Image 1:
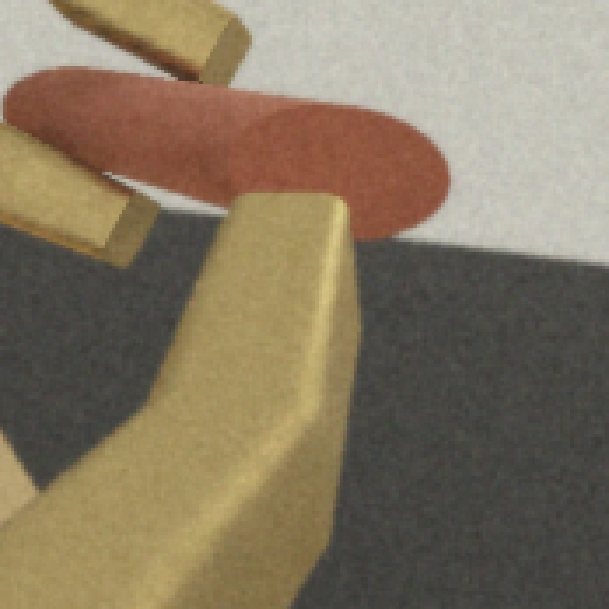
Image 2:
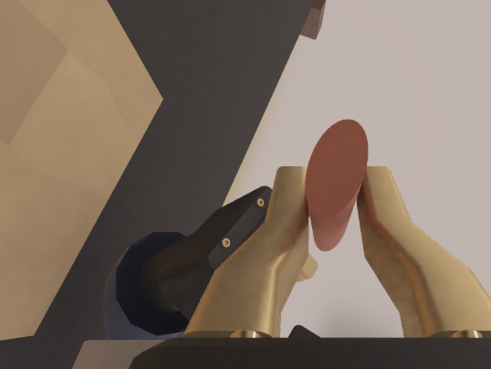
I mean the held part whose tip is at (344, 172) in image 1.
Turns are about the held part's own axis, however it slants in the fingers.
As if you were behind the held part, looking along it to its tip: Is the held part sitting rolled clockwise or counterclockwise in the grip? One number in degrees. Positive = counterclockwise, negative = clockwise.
-20
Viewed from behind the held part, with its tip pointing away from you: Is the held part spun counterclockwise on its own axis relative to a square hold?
no
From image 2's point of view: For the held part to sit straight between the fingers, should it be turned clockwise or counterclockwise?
counterclockwise
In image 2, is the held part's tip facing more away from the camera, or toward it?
away
